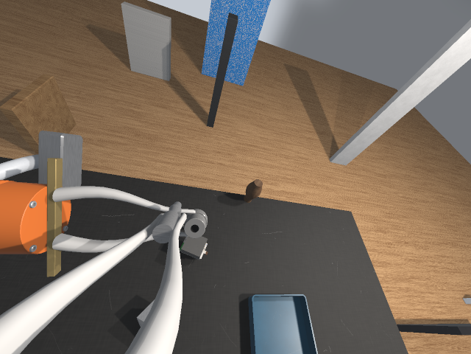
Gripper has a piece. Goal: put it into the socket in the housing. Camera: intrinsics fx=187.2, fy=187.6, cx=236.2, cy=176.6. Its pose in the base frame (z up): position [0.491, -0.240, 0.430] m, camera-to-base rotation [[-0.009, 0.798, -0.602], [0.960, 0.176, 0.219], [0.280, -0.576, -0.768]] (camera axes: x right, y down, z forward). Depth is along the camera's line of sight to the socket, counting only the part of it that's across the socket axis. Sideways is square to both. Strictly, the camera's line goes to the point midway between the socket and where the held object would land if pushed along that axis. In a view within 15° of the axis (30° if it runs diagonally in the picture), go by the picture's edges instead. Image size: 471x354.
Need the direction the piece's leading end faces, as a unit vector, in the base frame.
[-0.69, 0.03, -0.72]

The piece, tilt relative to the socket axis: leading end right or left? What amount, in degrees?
1.4° left

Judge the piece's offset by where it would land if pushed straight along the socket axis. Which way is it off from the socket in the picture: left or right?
Left

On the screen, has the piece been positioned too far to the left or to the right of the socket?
It has been positioned too far to the left.

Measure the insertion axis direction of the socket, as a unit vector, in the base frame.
[-0.69, 0.06, -0.72]

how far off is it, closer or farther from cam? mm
closer, 17.4 mm

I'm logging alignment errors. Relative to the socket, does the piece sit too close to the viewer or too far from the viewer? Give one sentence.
It sits too close to the viewer.

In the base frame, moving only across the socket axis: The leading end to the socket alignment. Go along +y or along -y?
+y
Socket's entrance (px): (194, 228)
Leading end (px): (177, 205)
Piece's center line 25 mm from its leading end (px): (172, 214)
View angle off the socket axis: 23.0°
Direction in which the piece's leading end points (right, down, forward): [-0.17, -0.13, 0.98]
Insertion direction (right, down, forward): [-0.14, -0.13, 0.98]
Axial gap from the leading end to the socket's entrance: 4.5 mm
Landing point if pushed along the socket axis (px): (178, 203)
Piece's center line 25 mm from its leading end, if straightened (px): (171, 214)
